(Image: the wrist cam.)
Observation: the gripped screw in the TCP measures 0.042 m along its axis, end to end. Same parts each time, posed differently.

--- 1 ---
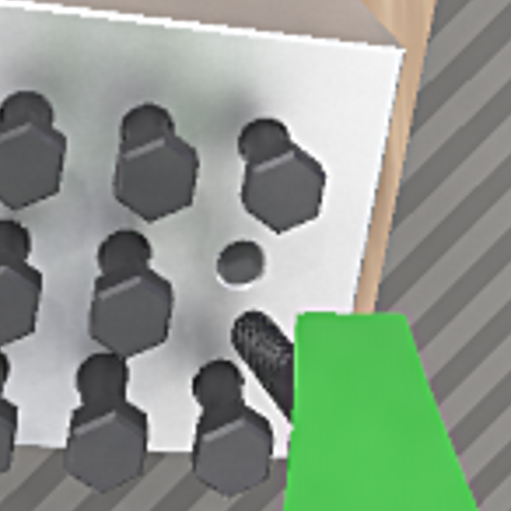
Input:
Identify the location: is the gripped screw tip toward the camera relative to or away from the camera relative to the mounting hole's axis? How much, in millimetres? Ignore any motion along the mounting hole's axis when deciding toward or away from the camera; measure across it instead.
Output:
away, 6 mm
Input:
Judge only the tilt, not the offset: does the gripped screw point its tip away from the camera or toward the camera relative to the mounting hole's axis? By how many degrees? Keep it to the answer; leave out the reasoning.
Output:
away, 15 degrees
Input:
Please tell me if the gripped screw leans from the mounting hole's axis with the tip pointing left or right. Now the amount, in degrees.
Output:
left, 8 degrees

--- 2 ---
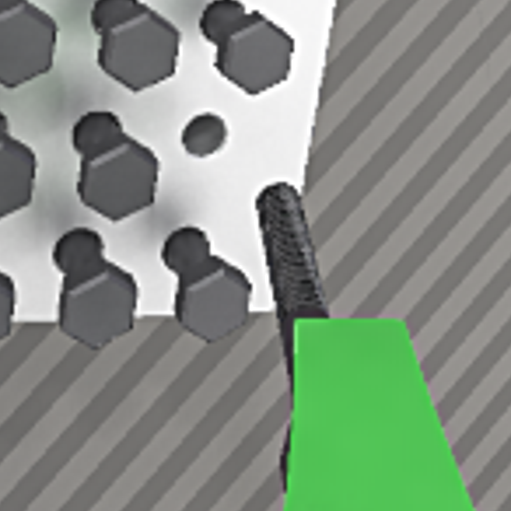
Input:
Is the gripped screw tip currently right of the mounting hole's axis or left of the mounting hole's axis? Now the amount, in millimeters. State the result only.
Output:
right, 4 mm
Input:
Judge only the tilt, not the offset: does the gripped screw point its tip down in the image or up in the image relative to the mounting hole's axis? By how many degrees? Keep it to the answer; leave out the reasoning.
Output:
up, 10 degrees
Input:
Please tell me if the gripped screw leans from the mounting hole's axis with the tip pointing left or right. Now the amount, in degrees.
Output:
right, 12 degrees

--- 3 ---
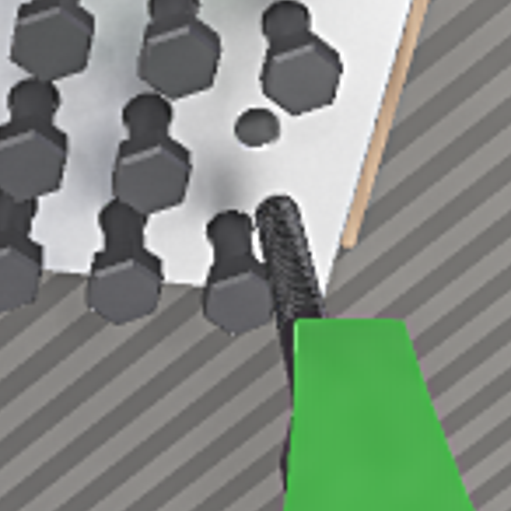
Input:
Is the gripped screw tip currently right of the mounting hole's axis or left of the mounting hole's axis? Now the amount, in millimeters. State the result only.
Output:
0 mm
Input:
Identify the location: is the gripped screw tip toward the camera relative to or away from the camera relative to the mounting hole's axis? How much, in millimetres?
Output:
away, 1 mm
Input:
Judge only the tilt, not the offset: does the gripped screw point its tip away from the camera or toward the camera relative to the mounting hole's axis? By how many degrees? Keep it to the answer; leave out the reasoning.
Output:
away, 2 degrees
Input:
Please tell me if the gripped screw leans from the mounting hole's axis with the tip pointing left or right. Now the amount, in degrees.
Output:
left, 1 degree

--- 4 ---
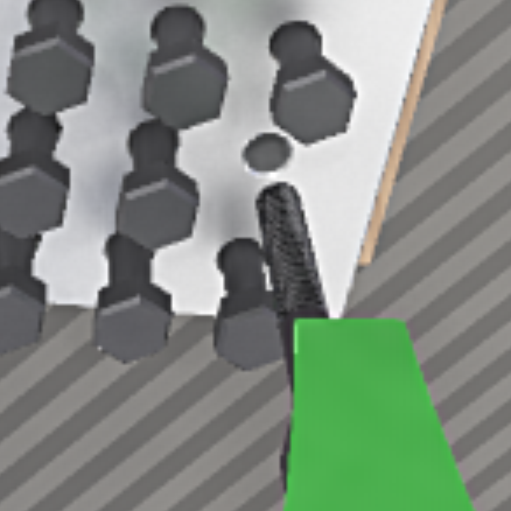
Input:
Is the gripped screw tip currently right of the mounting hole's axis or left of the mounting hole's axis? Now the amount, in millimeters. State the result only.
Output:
0 mm
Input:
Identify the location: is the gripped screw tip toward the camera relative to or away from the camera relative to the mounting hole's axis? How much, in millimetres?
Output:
0 mm
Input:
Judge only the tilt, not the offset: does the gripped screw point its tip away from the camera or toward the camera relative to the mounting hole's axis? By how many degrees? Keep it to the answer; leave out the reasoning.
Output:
0 degrees
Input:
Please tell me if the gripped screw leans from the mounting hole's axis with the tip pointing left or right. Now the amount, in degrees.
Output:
0 degrees

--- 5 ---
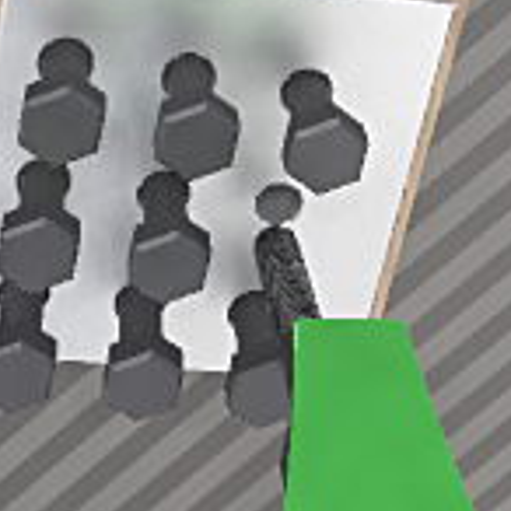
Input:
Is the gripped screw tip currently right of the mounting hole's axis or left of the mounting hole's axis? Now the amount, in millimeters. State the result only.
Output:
left, 2 mm
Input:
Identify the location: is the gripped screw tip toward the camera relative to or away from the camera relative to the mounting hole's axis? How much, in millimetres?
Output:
away, 1 mm
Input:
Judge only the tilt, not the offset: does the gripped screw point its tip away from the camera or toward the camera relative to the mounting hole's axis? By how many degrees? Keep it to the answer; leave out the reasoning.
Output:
away, 7 degrees
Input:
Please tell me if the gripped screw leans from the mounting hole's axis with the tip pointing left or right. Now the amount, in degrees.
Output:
left, 2 degrees

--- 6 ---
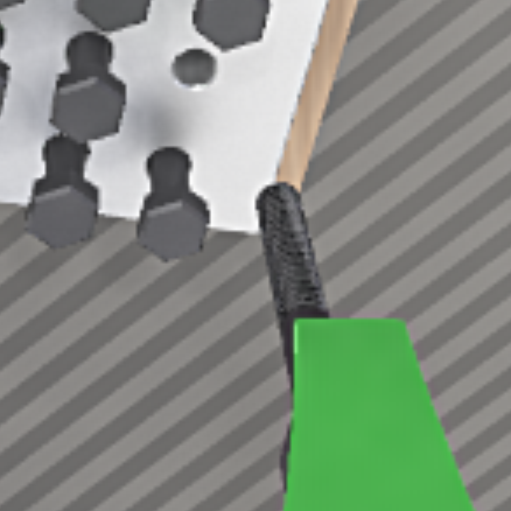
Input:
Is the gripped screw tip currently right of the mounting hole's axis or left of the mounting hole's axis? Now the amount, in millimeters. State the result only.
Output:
right, 8 mm
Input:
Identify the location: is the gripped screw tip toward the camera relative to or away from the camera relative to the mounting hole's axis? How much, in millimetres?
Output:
away, 4 mm
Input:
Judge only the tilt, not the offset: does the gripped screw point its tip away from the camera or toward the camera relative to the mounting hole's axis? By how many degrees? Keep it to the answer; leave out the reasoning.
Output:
0 degrees
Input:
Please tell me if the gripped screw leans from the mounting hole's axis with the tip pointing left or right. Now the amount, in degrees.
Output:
0 degrees

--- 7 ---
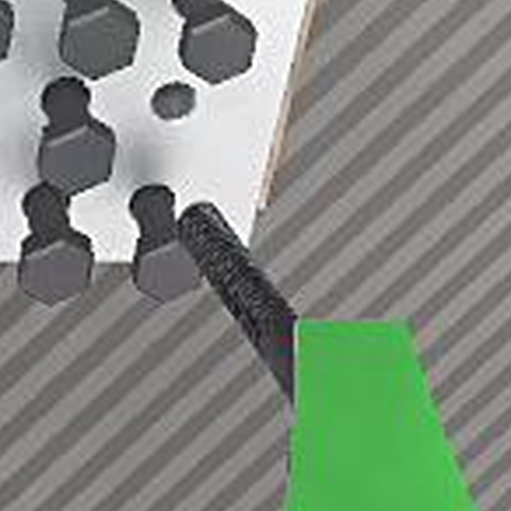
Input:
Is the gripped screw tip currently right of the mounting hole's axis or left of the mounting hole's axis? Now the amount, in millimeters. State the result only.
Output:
left, 2 mm
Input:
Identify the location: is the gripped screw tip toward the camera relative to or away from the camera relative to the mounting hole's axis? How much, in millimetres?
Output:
toward, 1 mm
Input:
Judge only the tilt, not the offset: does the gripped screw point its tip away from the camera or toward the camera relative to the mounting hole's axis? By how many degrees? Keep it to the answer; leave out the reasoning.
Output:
toward, 3 degrees
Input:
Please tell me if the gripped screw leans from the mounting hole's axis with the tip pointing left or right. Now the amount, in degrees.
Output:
left, 12 degrees

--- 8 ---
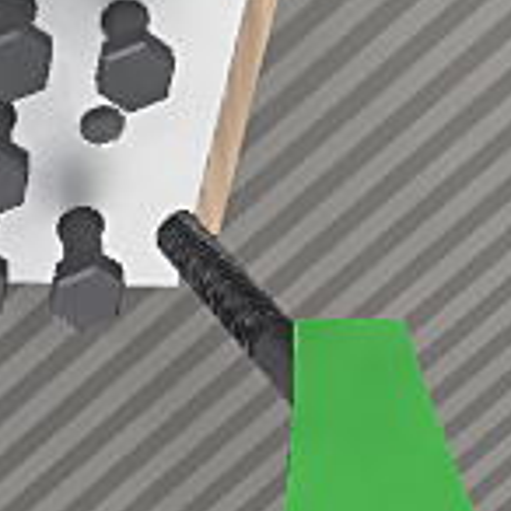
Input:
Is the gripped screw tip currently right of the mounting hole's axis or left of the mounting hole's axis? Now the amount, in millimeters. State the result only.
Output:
right, 7 mm
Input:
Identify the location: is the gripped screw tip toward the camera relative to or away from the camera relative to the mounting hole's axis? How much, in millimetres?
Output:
toward, 1 mm
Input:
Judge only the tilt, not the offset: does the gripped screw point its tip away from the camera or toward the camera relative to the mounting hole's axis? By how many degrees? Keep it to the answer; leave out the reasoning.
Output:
toward, 3 degrees
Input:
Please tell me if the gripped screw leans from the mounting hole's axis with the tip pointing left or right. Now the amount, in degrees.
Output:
left, 21 degrees
